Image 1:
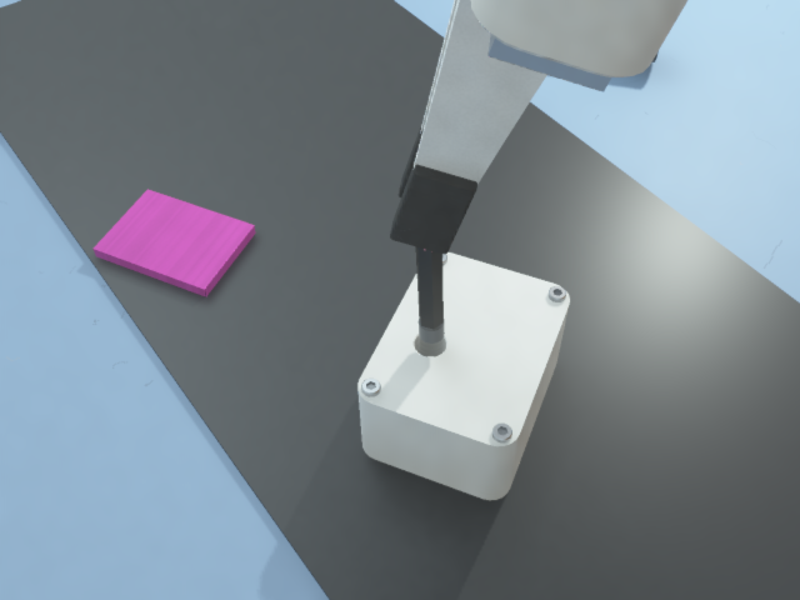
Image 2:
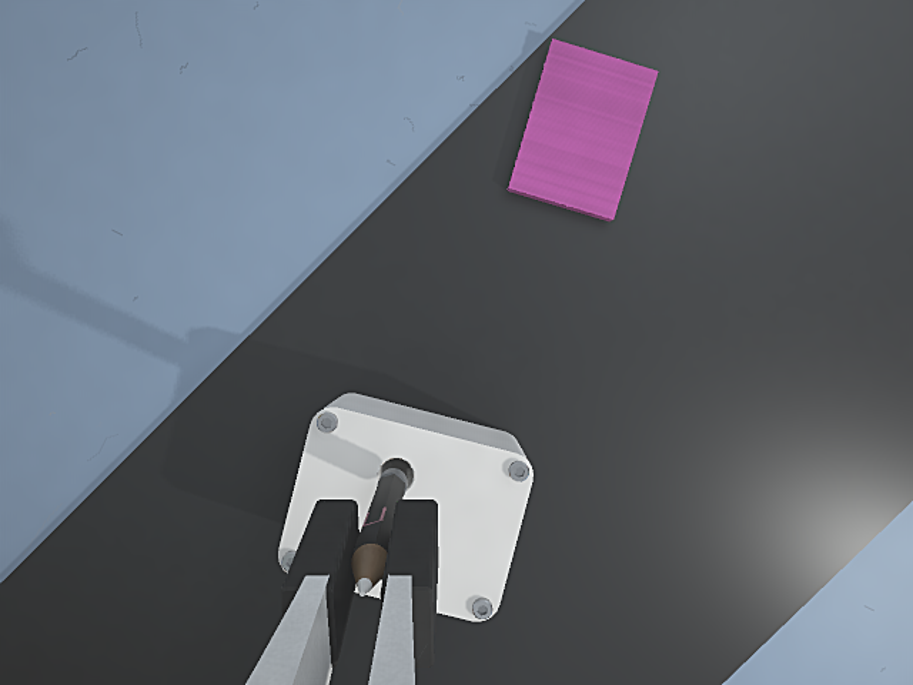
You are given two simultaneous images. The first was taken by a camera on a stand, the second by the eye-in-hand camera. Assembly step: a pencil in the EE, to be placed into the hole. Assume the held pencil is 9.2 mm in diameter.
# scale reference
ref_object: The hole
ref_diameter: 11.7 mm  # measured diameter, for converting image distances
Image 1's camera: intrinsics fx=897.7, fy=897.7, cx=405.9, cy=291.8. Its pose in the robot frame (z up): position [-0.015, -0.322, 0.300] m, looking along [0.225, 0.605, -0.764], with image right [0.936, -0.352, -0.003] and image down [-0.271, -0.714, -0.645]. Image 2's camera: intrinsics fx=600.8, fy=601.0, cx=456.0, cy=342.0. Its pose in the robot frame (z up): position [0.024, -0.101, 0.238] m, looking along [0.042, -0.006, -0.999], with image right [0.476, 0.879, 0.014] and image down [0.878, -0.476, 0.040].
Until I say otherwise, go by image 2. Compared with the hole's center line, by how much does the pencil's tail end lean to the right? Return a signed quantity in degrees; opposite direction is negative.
1
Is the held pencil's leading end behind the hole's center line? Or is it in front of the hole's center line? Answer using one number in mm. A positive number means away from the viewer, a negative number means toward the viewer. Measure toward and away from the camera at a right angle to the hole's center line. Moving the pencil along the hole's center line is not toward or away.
1
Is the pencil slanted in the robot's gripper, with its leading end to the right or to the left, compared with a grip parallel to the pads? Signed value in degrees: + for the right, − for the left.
-2
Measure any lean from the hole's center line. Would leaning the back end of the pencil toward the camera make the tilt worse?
Yes
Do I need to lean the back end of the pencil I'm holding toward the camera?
No.
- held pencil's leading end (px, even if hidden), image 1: (431, 335)
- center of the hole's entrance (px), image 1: (430, 343)
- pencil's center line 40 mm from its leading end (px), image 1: (429, 257)
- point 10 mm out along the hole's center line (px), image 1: (430, 326)
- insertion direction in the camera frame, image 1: [0.00, 0.65, 0.76]
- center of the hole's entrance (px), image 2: (396, 475)
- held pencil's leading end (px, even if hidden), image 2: (393, 481)
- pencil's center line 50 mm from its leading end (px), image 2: (380, 528)
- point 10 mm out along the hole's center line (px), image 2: (393, 483)
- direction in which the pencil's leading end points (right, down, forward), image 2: [-0.04, 0.00, 1.00]
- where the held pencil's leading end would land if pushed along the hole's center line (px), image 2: (394, 477)
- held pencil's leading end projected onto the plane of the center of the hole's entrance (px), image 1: (431, 344)
